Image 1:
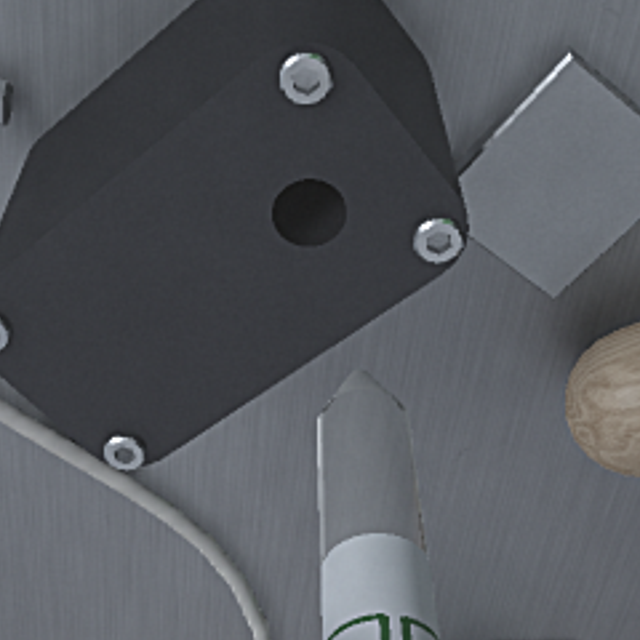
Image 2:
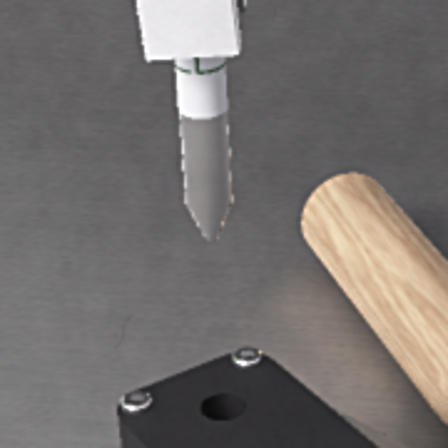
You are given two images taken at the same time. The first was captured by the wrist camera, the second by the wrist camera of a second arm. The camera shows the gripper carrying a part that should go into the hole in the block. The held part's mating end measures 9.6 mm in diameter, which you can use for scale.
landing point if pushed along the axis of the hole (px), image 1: [345, 206]
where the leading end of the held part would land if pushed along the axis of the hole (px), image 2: [221, 393]
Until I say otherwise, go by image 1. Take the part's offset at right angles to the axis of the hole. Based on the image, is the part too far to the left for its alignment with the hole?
No
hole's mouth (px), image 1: [309, 213]
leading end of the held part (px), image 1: [359, 378]
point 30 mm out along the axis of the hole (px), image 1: [312, 333]
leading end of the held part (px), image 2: [211, 237]
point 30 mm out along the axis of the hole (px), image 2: [215, 293]
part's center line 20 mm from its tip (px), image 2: [206, 152]
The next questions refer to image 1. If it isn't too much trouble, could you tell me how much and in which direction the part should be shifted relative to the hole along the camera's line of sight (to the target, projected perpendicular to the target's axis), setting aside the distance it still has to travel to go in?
1 mm away from the camera
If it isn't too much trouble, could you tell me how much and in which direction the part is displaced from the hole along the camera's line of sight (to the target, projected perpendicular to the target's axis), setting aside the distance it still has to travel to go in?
1 mm toward the camera
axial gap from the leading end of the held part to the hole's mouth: 41 mm
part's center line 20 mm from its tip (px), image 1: [369, 499]
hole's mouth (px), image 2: [223, 407]
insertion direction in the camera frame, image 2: [0.01, 0.82, 0.57]
